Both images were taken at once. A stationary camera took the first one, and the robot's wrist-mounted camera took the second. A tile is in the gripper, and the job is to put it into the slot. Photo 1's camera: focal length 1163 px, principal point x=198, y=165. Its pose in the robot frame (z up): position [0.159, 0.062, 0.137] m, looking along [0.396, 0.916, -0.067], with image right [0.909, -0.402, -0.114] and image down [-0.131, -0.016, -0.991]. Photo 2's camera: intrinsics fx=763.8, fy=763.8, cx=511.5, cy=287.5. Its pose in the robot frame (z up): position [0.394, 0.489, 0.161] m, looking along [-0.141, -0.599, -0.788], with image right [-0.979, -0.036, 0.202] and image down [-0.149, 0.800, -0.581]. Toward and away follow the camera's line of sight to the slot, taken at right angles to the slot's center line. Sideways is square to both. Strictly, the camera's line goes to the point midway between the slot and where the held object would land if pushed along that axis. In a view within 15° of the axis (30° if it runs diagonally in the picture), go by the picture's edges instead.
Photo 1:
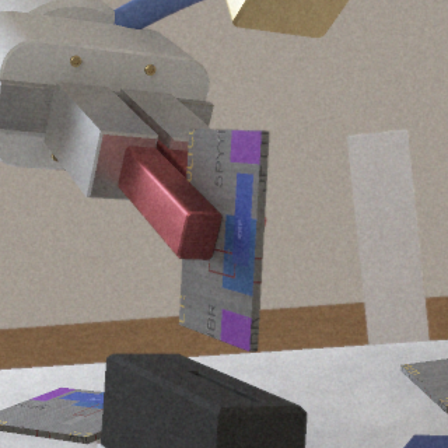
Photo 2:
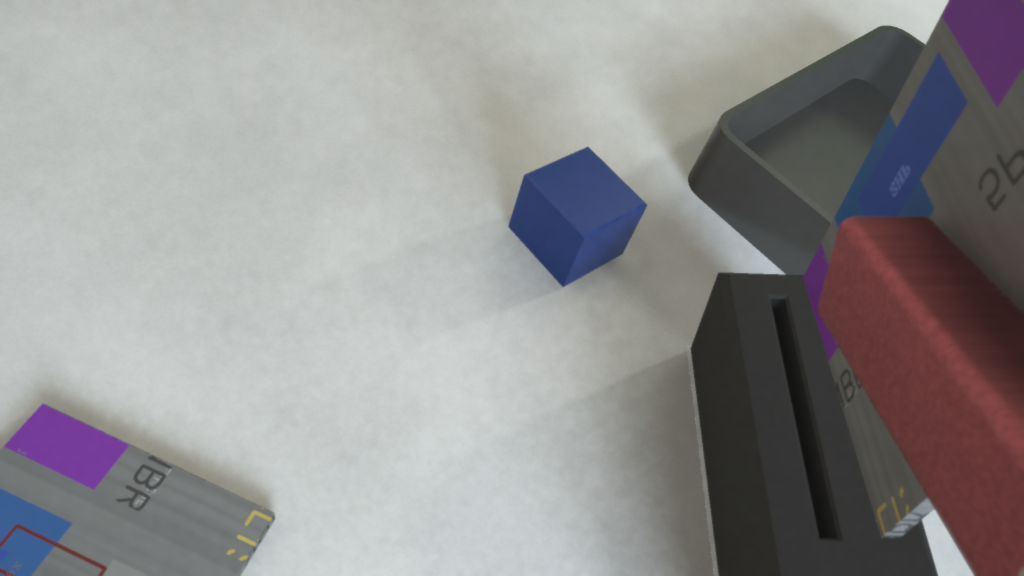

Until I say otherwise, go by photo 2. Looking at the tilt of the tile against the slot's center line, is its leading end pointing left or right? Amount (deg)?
0 degrees
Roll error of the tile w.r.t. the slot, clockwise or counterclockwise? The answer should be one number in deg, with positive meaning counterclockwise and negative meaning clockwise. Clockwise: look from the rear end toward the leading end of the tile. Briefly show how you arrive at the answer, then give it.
Across its leading end, its midline runs from x=837, y=392 to x=853, y=392
Matched to the slot, that would run from x=837, y=391 to x=853, y=392
So it's rolled about 2° counterclockwise
Answer: 2
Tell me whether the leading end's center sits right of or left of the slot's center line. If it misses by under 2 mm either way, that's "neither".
right
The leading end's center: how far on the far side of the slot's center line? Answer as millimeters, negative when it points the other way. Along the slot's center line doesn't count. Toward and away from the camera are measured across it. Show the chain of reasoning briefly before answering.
Photo 2: leading end at x=845, y=392, slot at x=801, y=404
Photo 1: leading end at x=215, y=337, slot at x=225, y=385
Let g be the gap along the axis, d the offset away from photo 2's camera, and s the offset to the right in photo 2
s ≈ 5.1 mm
In photo 2 it looks 6.1 mm out along the axis: 0.57 g + 0.82 d - 0.02 s = 6.1
In photo 1 it looks 15.7 mm out along the axis: 0.98 g - 0.17 d + 0.04 s = 15.7
Solving: g = 15.3 mm, d = -3.1 mm
Answer: -3.1
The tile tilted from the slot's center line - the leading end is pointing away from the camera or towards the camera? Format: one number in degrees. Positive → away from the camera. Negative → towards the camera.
-2
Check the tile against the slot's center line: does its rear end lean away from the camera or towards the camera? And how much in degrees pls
2 degrees away
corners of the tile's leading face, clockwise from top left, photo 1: x=178, y=324, x=186, y=324, x=257, y=351, x=249, y=352
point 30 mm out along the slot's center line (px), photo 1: x=231, y=296
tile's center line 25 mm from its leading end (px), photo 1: x=219, y=263
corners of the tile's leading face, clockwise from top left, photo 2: x=802, y=277, x=817, y=277, x=899, y=538, x=880, y=538
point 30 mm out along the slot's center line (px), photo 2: x=856, y=321
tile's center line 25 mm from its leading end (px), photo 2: x=905, y=311
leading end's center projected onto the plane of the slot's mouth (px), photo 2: x=817, y=429
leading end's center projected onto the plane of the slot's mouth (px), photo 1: x=212, y=382
